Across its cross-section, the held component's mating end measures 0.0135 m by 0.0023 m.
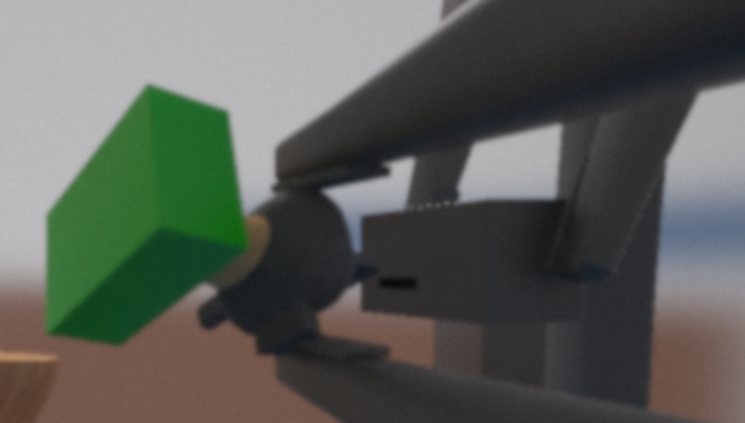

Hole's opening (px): (397, 283)
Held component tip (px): (351, 281)
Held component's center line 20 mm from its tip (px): (256, 258)
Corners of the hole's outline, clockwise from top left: (378, 277), (417, 278), (417, 290), (378, 288)
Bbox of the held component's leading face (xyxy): [324, 258, 381, 302]
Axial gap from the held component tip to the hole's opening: 26.9 mm
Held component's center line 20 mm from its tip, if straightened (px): (239, 283)
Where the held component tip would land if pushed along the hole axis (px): (490, 278)

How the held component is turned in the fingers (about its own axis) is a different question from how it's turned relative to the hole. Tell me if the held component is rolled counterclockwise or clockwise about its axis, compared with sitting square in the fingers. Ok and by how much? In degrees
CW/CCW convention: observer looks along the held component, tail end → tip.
26° counterclockwise

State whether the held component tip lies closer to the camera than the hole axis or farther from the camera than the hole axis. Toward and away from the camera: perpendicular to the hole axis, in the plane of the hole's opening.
Closer

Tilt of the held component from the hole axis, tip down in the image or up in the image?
Down

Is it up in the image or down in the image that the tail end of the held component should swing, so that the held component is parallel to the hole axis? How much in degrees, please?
11° down

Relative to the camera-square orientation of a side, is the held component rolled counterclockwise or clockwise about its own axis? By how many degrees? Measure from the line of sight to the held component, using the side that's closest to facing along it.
35° counterclockwise

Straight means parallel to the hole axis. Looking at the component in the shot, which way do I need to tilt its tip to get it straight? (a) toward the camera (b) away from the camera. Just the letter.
a

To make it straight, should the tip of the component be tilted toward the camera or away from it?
The tip should be tilted 13° toward the camera.

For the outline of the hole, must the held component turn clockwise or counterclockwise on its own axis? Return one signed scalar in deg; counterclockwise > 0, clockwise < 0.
-28

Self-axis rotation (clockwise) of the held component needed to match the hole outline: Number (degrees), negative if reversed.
28
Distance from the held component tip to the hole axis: 27.2 mm
